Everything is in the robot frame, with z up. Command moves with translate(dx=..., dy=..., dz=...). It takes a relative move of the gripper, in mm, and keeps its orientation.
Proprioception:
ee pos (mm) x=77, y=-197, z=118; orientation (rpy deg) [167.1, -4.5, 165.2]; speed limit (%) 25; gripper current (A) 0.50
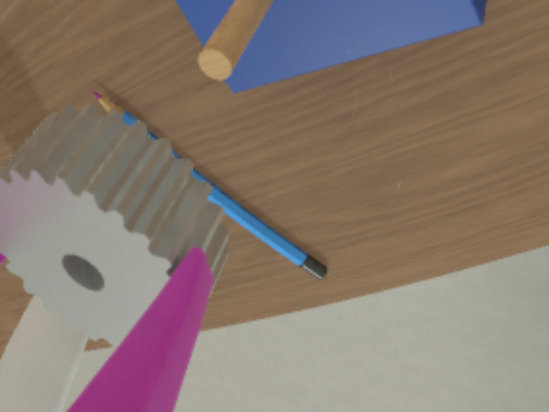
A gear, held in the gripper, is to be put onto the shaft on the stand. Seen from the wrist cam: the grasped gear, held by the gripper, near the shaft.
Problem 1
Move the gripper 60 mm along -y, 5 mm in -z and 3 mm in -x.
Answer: translate(dx=-3, dy=-60, dz=-5)
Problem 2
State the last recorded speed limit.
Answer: 25%
